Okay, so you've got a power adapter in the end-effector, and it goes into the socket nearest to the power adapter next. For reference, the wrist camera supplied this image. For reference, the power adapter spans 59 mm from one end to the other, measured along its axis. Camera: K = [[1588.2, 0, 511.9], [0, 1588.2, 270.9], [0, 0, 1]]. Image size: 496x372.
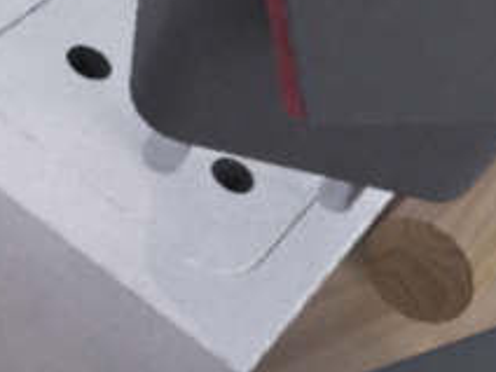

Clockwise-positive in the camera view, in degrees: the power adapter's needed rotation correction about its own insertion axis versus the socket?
31°
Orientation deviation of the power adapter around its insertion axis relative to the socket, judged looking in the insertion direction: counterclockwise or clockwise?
counterclockwise
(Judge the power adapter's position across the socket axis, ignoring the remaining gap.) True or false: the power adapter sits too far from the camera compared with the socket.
False
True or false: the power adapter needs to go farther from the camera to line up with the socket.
True
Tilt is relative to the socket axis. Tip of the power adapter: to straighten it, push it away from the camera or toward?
Toward
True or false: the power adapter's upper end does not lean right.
true
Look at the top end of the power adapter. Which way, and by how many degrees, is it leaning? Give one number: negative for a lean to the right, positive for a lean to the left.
+2°
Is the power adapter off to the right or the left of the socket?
It's off to the right.
